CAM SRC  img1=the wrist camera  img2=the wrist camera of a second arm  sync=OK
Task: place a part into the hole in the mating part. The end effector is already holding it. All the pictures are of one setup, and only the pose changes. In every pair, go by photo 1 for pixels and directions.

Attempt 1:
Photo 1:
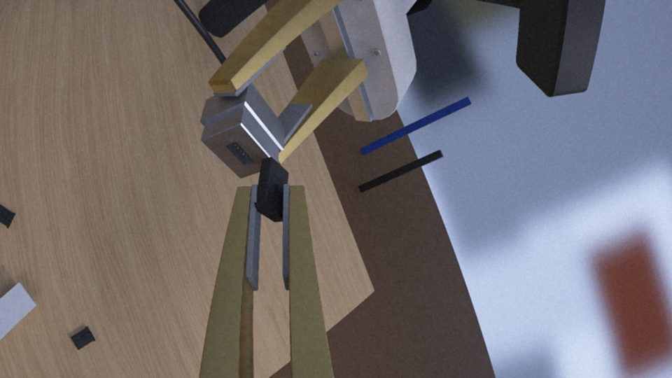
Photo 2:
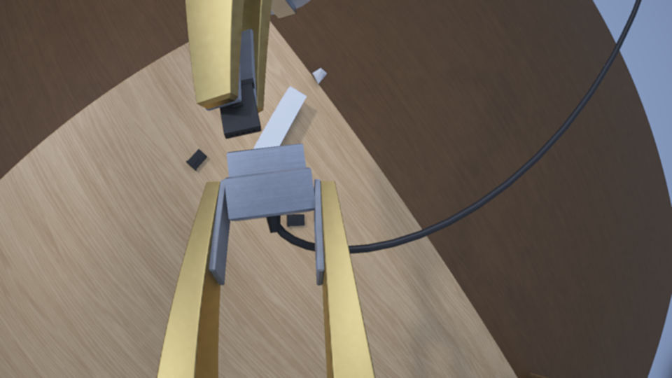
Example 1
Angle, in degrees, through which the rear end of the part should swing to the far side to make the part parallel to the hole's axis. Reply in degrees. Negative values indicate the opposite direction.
-10
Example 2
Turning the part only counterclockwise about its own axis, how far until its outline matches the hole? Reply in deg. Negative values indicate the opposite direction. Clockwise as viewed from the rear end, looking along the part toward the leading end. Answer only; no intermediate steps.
-1
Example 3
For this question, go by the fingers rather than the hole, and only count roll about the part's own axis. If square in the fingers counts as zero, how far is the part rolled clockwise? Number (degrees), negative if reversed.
-27
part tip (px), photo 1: (275, 165)
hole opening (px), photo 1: (240, 154)

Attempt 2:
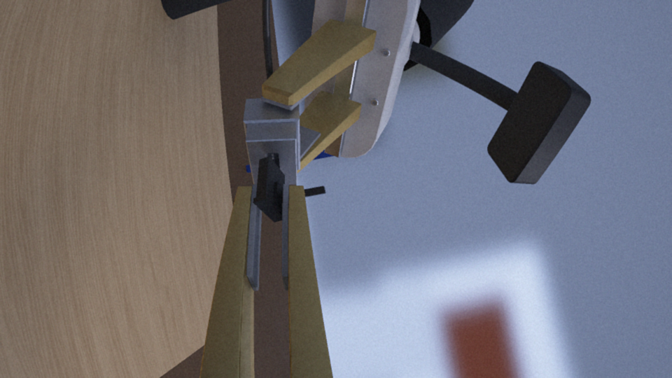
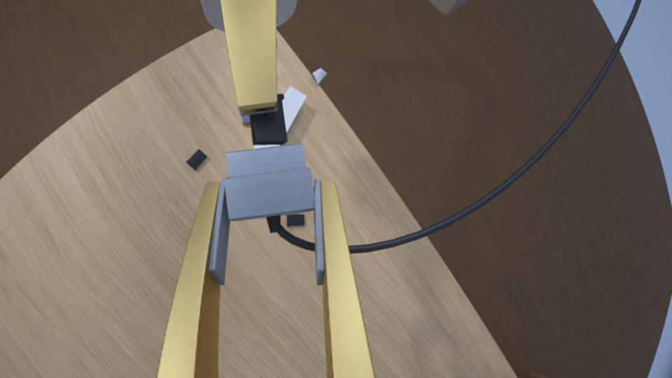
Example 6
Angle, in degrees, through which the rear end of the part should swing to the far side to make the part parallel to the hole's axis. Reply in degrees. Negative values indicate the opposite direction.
-1
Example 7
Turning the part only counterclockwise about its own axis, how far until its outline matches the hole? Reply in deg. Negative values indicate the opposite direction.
-25
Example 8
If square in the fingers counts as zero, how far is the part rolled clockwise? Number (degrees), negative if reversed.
-25
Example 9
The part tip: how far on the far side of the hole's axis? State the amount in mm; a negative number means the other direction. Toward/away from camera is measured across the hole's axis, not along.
-2
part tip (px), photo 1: (272, 167)
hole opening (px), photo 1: (273, 164)

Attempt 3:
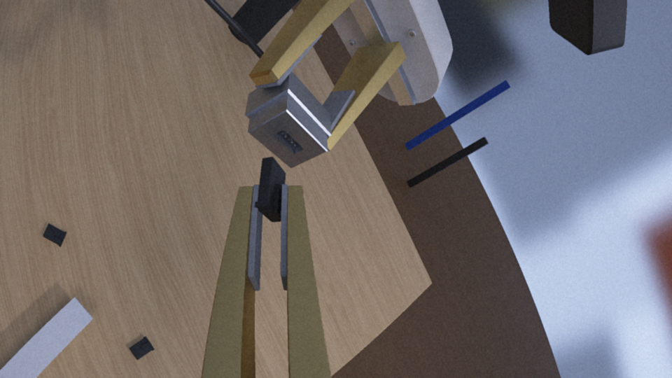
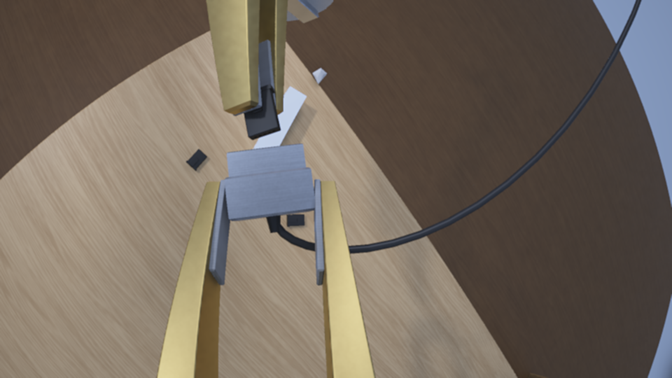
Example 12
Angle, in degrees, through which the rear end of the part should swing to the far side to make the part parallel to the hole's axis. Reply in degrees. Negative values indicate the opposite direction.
-10
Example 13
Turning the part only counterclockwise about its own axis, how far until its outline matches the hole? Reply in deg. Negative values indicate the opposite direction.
17
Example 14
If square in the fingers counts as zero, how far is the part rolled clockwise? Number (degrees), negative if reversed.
-19
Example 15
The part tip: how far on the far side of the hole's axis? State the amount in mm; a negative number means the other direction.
4
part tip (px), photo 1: (274, 165)
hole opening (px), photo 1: (288, 142)
